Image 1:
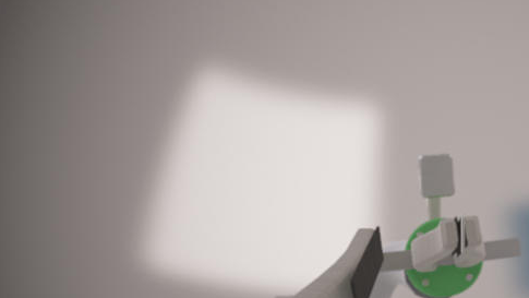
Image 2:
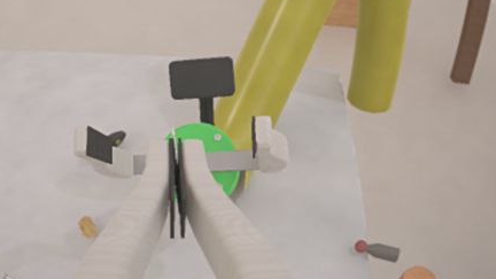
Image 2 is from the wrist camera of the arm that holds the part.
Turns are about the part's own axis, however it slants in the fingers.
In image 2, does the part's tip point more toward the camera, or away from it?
Away

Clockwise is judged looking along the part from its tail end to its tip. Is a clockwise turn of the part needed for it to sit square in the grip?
Yes
